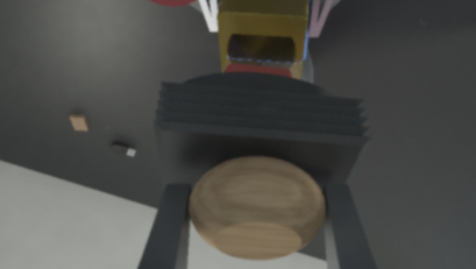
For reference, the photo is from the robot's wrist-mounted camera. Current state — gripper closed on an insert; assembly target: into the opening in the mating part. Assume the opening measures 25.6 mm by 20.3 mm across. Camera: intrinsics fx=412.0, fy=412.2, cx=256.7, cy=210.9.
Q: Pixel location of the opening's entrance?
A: (261, 52)

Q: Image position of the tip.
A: (257, 82)

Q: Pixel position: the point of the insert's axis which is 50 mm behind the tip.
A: (257, 199)

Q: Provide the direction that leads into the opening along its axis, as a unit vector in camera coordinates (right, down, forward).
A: [0.09, -0.88, 0.48]

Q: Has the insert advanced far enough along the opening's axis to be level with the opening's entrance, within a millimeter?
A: No

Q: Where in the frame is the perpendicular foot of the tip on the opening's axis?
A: (257, 81)

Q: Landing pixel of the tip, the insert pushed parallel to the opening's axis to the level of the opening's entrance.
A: (260, 52)

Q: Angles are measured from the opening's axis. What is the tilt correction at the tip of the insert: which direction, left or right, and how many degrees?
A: Right, 5°

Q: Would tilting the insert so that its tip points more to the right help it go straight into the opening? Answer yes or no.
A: yes

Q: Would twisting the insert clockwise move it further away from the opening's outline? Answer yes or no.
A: Yes

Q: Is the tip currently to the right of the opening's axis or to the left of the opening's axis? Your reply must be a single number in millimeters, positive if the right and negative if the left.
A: -0.2

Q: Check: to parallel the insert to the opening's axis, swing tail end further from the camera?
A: Yes

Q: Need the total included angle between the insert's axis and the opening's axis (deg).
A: 7°
